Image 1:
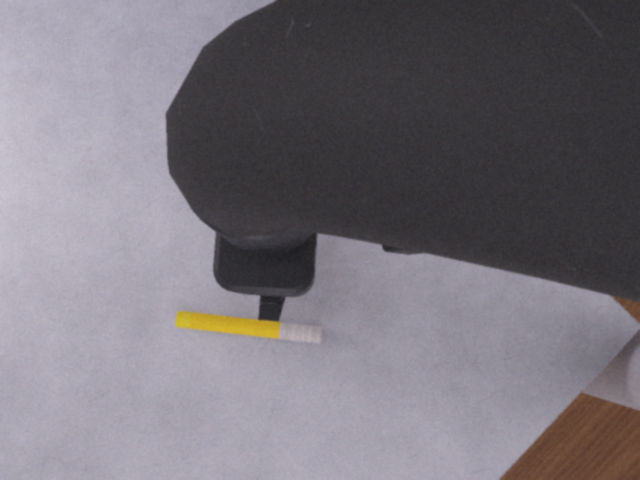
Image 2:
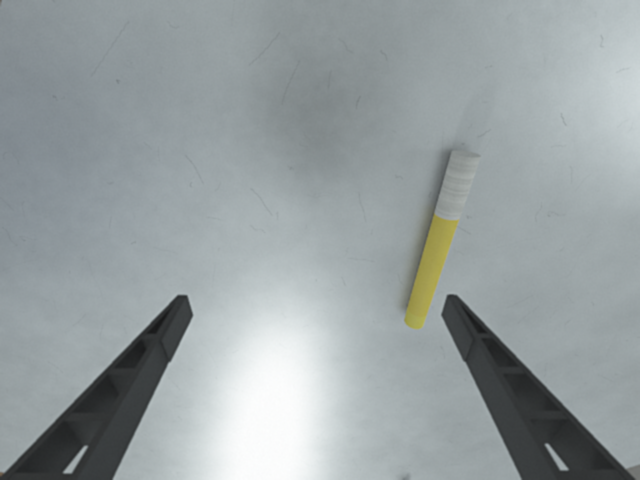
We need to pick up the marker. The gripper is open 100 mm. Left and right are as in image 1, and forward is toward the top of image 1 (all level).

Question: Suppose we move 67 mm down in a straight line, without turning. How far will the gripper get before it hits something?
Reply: All the way
